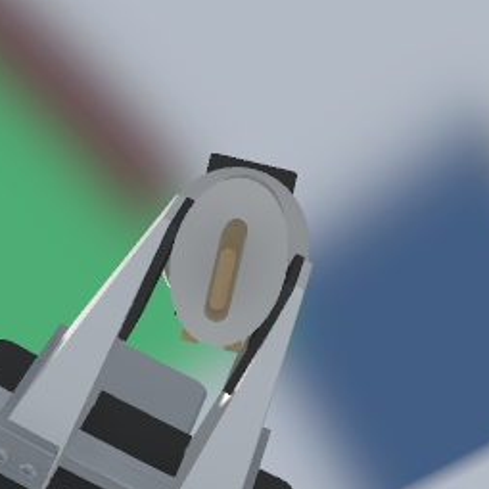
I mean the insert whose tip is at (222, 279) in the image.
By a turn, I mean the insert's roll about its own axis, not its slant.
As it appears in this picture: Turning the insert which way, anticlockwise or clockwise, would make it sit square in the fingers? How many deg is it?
clockwise, 14 deg

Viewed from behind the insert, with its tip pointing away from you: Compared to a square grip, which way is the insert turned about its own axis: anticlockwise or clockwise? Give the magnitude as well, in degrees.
clockwise, 14 deg
